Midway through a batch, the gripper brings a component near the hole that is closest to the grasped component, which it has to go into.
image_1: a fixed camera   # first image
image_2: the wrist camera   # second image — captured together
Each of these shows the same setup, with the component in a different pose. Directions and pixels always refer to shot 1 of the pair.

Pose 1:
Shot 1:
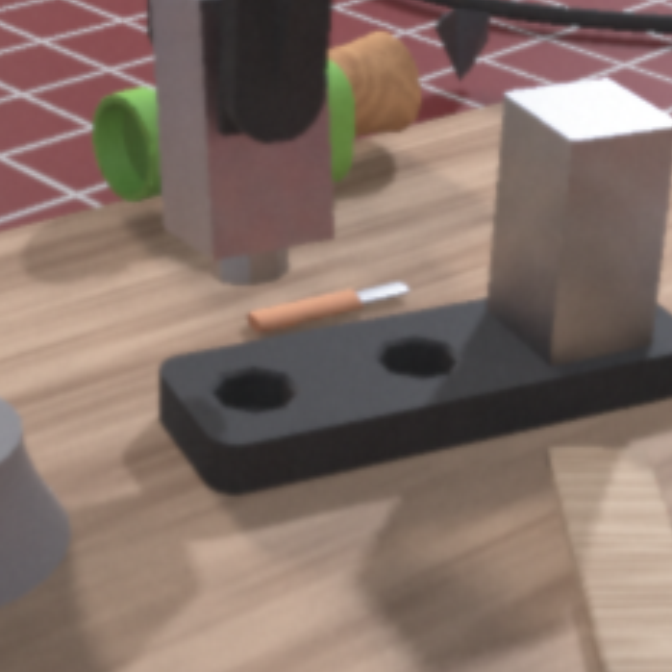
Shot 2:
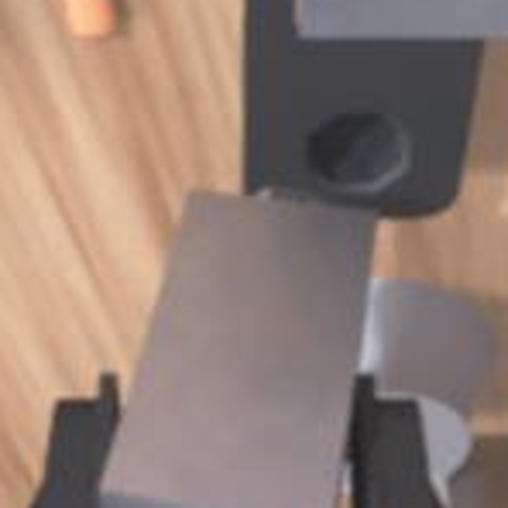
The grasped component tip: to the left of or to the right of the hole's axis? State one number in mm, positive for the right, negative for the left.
-2
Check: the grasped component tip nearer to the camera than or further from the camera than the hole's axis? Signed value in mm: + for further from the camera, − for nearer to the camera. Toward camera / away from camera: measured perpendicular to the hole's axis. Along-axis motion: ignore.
11
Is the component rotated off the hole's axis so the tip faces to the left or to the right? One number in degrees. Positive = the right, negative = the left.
5
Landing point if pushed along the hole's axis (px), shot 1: (246, 359)

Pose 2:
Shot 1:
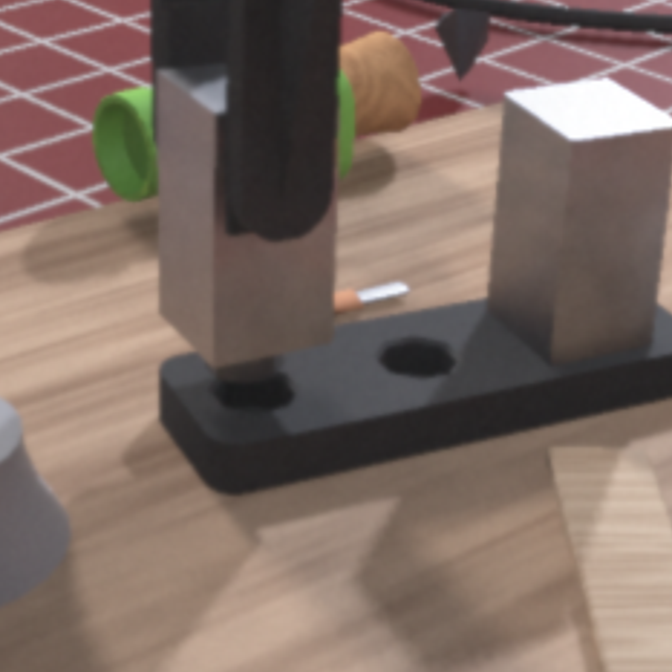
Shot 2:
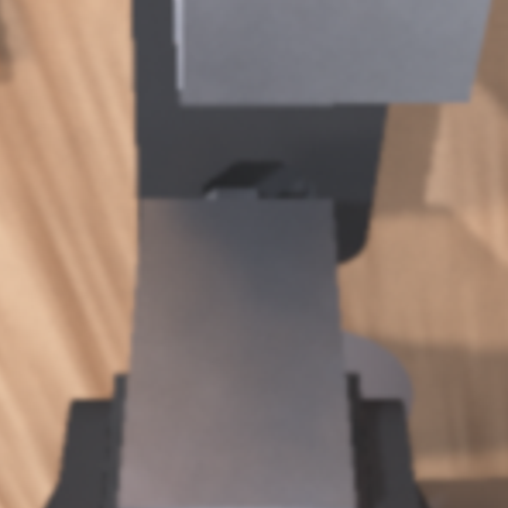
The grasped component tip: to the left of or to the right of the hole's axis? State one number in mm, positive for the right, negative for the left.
-2
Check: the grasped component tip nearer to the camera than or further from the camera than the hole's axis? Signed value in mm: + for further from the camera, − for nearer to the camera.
3
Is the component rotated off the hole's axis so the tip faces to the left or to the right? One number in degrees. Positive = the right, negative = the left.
1
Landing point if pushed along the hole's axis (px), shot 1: (243, 382)

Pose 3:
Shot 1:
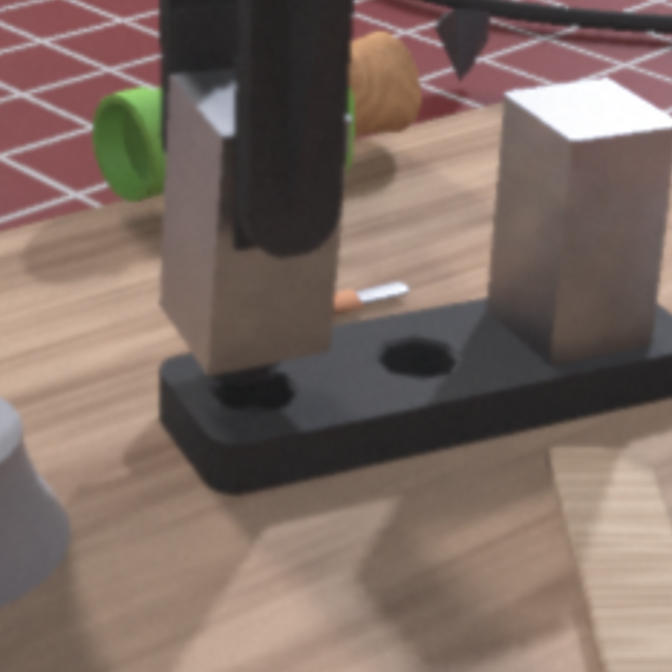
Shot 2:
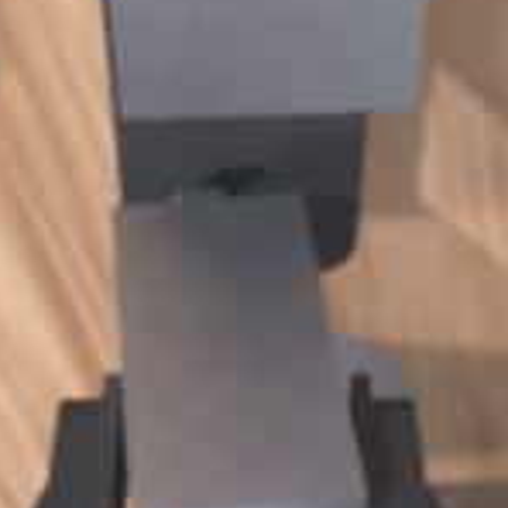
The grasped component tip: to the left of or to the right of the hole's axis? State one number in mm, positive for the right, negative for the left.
-3
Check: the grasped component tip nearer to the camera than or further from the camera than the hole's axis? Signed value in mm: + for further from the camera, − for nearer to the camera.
5
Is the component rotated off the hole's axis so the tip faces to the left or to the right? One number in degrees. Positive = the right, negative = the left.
-2
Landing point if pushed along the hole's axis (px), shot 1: (240, 374)

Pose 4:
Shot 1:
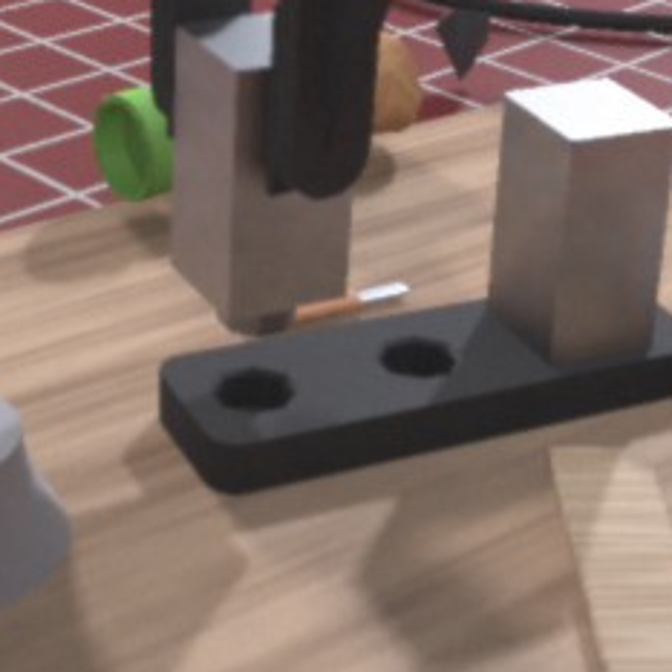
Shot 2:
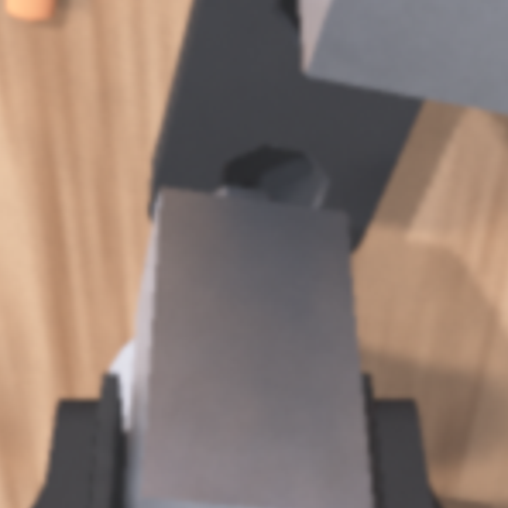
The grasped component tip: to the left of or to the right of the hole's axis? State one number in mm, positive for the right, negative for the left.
0
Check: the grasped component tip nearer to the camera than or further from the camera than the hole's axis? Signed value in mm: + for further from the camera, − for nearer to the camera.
6
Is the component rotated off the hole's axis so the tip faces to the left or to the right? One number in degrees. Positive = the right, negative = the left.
0
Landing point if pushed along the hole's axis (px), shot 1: (254, 372)
